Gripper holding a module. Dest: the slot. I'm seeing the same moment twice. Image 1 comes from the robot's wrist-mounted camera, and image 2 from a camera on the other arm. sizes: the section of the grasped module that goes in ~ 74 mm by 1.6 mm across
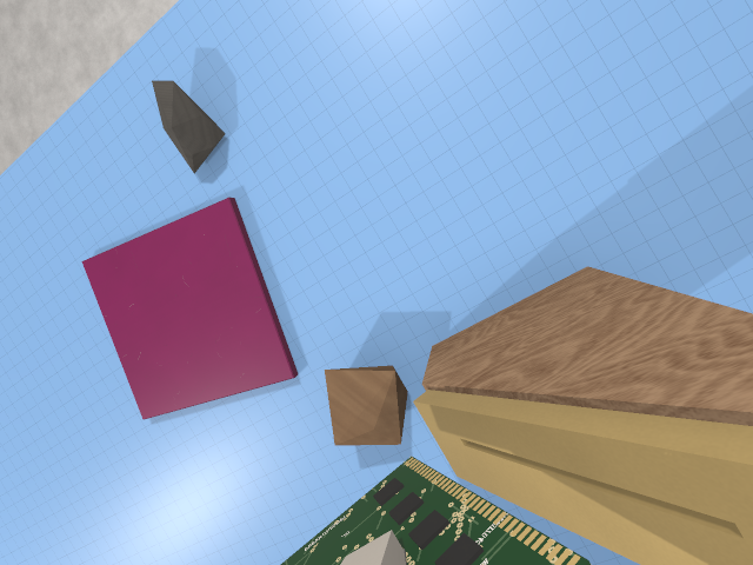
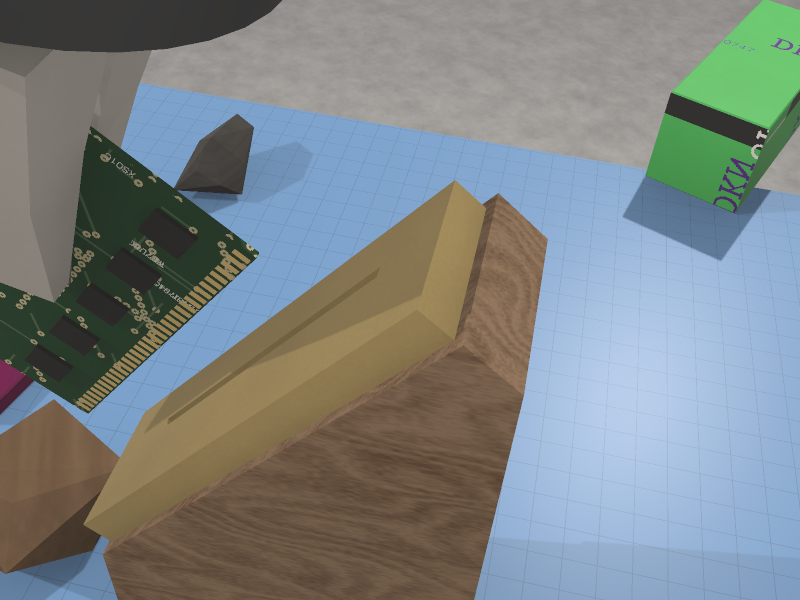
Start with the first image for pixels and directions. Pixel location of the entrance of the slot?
x=548, y=469

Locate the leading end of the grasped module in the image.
x=471, y=492

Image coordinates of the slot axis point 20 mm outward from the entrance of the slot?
x=493, y=530

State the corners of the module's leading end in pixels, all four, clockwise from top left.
x=413, y=456, x=581, y=555, x=586, y=563, x=415, y=460

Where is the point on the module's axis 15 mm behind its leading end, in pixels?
x=427, y=533

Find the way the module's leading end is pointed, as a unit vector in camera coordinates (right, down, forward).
[0.80, -0.47, 0.37]

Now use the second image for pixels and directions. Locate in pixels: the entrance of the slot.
x=258, y=357

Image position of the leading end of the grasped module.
x=163, y=343

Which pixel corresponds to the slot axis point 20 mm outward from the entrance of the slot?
x=177, y=297

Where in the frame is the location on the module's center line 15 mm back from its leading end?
x=100, y=301

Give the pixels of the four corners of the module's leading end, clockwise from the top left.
x=93, y=406, x=255, y=256, x=252, y=262, x=90, y=411

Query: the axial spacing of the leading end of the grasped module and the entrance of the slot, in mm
14.7

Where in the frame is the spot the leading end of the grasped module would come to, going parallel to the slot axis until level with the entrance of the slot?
x=220, y=383

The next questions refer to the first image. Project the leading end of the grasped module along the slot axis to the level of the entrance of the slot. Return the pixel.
x=507, y=455

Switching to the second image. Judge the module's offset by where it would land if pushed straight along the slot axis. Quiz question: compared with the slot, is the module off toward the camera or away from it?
Away from it

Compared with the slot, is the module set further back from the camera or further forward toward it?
Further back

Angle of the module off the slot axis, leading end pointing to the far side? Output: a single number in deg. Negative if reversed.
-2

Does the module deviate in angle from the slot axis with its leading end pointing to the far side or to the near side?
near side

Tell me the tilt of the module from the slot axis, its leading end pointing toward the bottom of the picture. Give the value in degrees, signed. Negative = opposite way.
-1

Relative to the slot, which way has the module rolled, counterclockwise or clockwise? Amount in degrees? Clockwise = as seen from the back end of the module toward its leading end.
0 degrees

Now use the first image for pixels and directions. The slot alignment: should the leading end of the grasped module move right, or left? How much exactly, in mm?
8.7 mm right

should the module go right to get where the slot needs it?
yes
